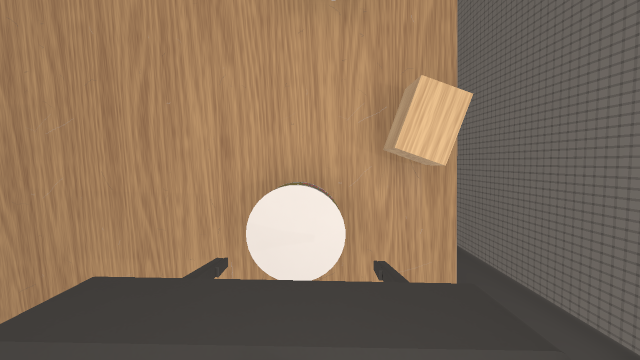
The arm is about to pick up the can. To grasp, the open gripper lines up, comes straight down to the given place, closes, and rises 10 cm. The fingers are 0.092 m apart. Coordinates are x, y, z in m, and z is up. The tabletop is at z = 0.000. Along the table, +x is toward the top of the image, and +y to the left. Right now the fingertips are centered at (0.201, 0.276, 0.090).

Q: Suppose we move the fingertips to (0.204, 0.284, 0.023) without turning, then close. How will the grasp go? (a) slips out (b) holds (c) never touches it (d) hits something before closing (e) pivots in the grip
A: b

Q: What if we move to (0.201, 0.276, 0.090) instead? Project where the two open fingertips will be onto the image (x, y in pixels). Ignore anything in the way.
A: (228, 261) and (373, 264)

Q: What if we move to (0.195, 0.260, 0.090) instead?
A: (254, 270) and (399, 273)

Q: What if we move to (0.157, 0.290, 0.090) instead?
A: (209, 328) and (351, 331)

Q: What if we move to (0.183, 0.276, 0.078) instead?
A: (235, 280) and (369, 283)

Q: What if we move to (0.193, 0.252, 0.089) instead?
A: (267, 274) and (411, 277)

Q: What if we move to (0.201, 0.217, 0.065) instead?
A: (321, 248) and (446, 250)

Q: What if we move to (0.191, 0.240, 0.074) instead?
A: (288, 267) and (419, 269)
